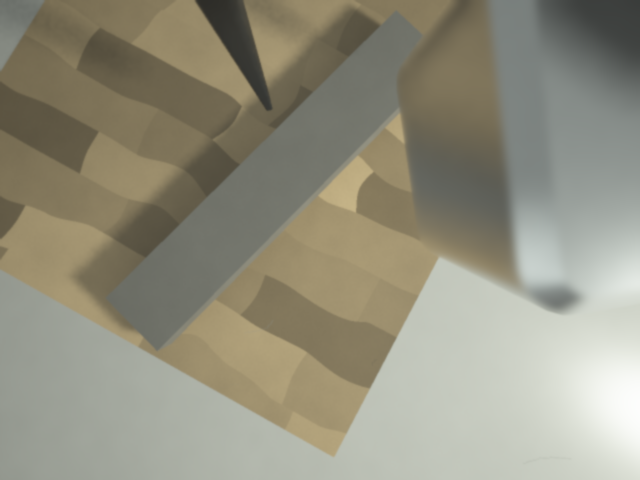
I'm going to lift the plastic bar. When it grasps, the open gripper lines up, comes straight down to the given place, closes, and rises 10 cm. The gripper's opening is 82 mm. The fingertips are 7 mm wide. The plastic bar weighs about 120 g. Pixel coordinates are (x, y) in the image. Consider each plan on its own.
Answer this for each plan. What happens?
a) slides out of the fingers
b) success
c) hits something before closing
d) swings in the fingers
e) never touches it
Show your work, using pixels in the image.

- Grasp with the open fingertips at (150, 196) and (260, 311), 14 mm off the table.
Way in: clear.
The fingers overlap it by 4 mm from their tips.
Width at the pads: 36 mm
Once gripped, the pads press on it head-on.
Weight: about 120 g
Center of mass: (282, 179), 55 mm horizontally from the middle of where it's gripped
The pads can hold that.
Answer: b

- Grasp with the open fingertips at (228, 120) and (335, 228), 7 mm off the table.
Way in: clear.
The fingers overlap it by 11 mm from their tips.
Width at the pads: 36 mm
Once gripped, the pads press on it head-on.
Weight: about 120 g
Center of mass: (282, 179), 2 mm horizontally from the middle of where it's gripped
The pads can hold that.
Answer: b

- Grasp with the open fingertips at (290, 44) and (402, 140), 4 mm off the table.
Way in: clear.
The fingers overlap it by 13 mm from their tips.
Width at the pads: 36 mm
Once gripped, the pads press on it head-on.
Weight: about 120 g
Center of mass: (282, 179), 60 mm horizontally from the middle of where it's gripped
The pads can hold that.
Answer: b
